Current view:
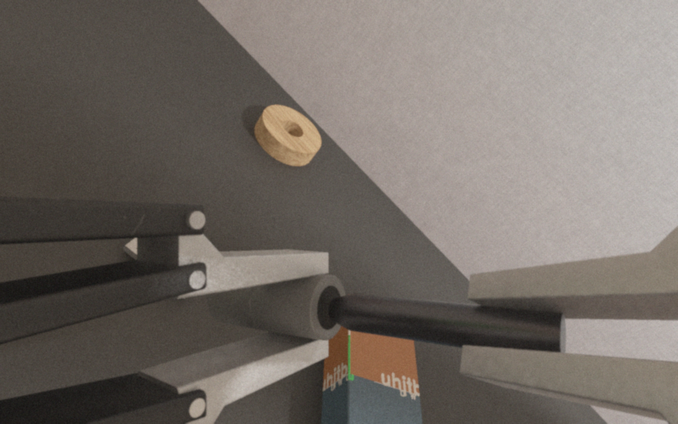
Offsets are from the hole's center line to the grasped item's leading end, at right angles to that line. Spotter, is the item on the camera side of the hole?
No
